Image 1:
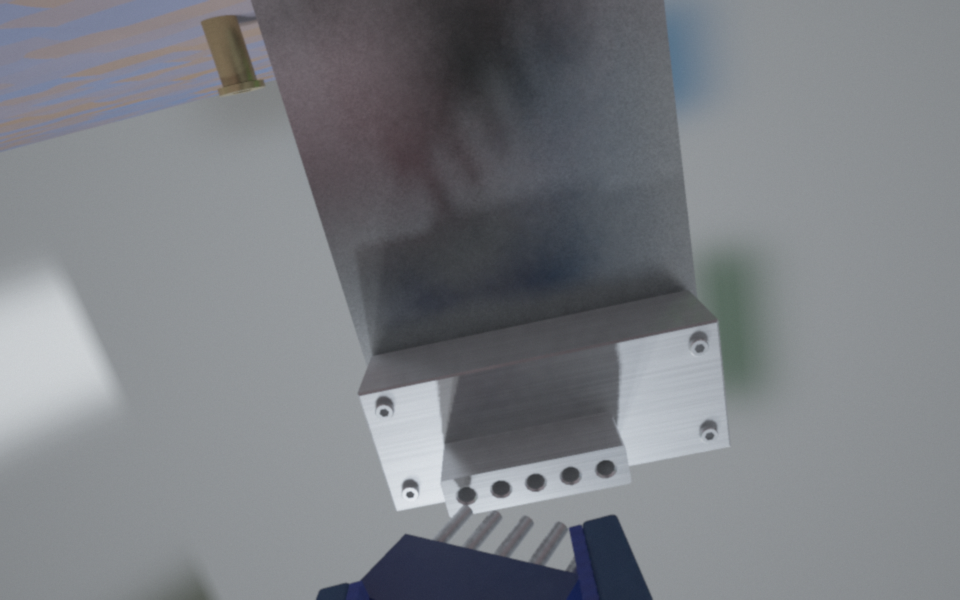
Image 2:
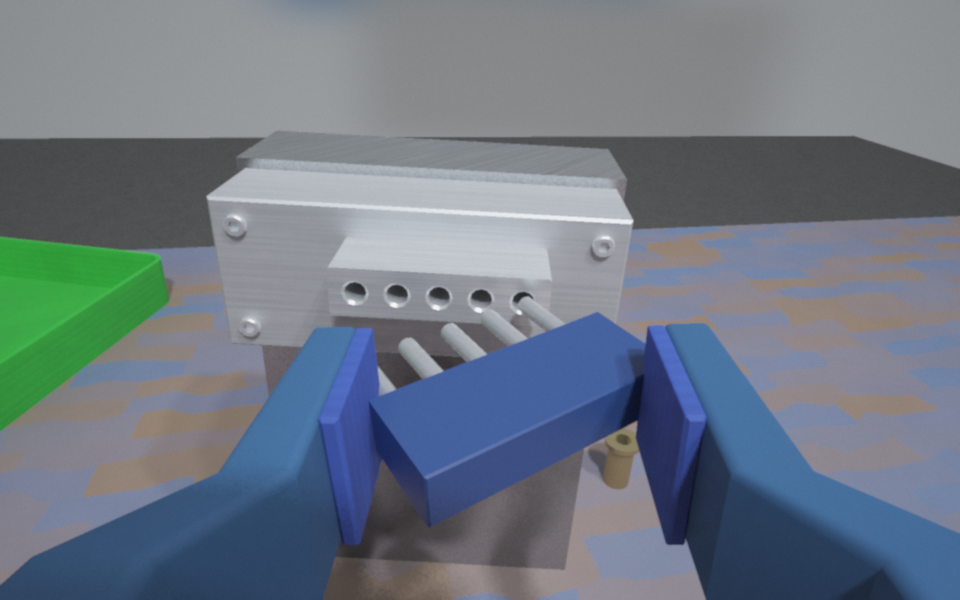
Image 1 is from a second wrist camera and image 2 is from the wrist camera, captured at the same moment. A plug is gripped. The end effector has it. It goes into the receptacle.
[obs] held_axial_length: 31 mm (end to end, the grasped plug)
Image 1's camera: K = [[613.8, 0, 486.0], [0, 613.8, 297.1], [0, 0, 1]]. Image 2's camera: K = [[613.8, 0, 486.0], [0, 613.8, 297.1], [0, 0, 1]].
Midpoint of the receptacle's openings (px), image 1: (535, 482)
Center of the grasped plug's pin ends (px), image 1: (527, 521)
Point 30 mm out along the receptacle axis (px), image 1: (550, 585)
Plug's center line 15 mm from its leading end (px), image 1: (488, 573)
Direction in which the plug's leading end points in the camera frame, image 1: [0.54, -0.37, 0.75]
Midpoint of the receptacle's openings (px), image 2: (438, 297)
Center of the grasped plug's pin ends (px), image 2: (448, 331)
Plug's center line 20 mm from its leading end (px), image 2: (515, 394)
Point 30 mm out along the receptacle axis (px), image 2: (419, 391)
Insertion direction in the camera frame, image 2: [0.03, -0.46, 0.89]
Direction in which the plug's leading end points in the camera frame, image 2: [-0.54, -0.43, 0.72]
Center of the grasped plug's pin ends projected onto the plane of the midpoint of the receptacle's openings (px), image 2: (454, 298)
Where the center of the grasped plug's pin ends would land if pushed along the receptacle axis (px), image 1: (523, 485)
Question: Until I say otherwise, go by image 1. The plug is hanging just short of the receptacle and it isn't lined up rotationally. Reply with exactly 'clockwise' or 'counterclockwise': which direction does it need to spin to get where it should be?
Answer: clockwise
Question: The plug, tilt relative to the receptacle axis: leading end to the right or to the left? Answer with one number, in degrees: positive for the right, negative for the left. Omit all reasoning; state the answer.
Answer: 34
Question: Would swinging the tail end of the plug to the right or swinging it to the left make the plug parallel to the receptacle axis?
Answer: Right
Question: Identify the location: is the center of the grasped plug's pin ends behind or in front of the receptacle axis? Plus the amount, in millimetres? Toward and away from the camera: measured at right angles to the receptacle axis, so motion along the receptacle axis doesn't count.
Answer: 0.3 mm behind
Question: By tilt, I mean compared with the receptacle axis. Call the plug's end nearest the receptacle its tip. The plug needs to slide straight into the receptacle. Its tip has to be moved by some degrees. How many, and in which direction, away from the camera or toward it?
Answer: 2 degrees, away from the camera.
